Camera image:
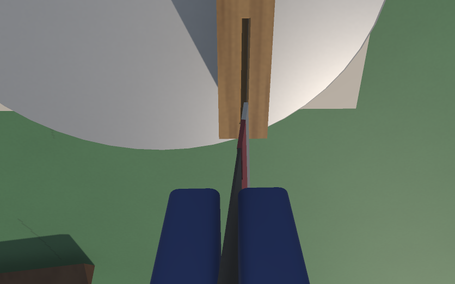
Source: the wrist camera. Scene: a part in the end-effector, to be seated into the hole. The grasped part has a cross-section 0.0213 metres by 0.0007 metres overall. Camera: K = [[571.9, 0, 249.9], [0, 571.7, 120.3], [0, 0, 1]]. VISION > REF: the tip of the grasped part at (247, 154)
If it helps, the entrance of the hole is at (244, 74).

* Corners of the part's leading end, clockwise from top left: (243, 103), (248, 103), (250, 198), (246, 197)
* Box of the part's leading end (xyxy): [243, 103, 250, 198]
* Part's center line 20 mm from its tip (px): (233, 257)
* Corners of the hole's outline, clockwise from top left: (242, 19), (248, 19), (246, 122), (240, 122)
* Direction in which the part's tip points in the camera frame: [0.09, -0.64, 0.76]
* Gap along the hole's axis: 12 mm
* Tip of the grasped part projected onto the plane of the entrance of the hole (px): (245, 105)
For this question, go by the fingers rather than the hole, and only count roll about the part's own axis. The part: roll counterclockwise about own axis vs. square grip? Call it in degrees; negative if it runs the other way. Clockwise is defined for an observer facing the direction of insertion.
2
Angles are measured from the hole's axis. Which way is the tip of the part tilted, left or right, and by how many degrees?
Right, 7 degrees
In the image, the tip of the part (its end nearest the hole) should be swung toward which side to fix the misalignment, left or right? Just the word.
left
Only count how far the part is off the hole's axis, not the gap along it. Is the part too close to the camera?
No.
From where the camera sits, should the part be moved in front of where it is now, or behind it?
in front
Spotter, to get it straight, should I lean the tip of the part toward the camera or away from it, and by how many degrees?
Toward the camera, 2°
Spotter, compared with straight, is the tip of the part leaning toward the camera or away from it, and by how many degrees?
Away from the camera, 2°
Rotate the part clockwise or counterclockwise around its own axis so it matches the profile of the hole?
Clockwise
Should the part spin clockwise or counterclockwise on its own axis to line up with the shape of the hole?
Clockwise
